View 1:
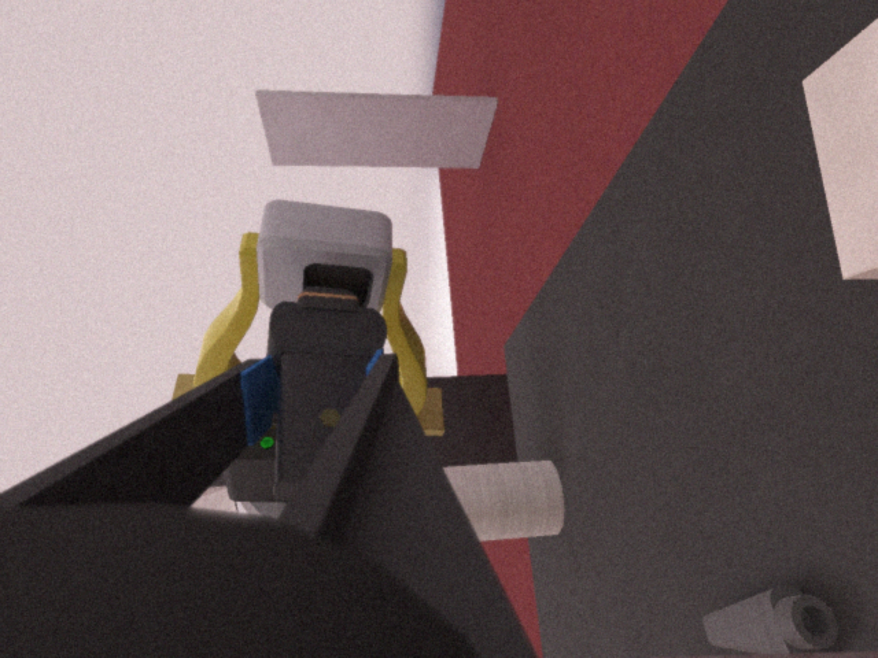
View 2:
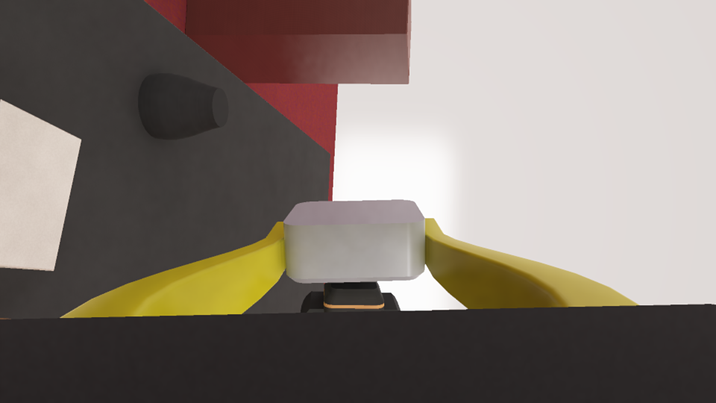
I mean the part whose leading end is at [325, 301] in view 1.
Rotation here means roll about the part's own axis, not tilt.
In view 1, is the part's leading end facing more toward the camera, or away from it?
away

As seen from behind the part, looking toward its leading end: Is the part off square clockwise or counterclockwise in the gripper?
clockwise

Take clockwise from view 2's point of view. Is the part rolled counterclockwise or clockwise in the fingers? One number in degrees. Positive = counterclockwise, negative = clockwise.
19

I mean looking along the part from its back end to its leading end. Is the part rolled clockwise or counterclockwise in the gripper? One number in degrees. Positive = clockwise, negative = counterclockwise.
19
